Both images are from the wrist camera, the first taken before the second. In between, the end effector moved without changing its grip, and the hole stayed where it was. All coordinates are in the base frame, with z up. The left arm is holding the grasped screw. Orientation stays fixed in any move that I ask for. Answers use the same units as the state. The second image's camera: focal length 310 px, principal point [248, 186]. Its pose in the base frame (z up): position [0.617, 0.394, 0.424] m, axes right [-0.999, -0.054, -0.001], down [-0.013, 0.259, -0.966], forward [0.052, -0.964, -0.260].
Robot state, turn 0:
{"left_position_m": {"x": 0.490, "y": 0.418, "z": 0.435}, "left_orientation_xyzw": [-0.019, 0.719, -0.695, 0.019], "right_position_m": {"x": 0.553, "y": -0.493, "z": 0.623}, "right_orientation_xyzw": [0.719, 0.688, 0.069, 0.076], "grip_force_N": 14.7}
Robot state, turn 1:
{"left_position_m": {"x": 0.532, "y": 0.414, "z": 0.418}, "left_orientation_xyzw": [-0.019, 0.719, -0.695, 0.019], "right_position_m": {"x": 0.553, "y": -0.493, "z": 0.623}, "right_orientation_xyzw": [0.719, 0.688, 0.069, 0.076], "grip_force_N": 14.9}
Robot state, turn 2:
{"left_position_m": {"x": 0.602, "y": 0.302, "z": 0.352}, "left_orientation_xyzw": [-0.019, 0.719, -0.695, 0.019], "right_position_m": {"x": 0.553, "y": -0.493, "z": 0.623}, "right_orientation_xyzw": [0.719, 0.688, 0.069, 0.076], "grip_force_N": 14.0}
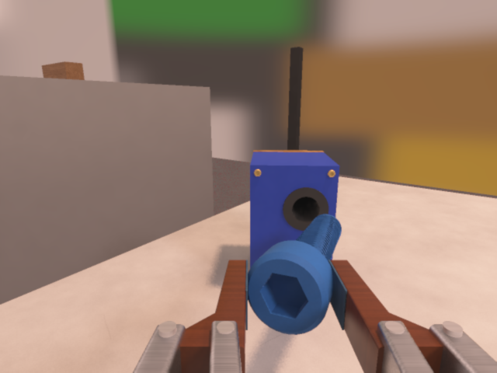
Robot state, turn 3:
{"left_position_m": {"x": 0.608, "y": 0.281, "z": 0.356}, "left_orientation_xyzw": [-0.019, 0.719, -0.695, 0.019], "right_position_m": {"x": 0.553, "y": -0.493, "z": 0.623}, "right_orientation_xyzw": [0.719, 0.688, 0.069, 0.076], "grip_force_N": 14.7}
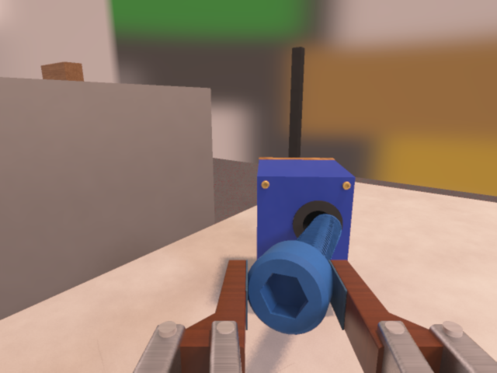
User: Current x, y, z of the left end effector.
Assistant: {"x": 0.608, "y": 0.281, "z": 0.356}

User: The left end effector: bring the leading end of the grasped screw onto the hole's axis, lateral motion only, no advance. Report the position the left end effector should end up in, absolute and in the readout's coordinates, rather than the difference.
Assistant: {"x": 0.613, "y": 0.281, "z": 0.355}
